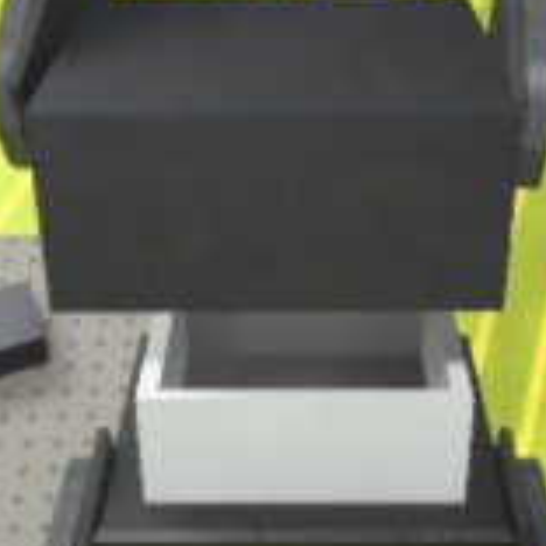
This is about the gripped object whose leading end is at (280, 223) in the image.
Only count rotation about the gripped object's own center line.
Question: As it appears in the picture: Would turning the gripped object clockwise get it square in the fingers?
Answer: yes
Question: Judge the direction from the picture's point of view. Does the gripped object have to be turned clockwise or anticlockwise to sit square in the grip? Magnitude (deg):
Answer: 6° clockwise
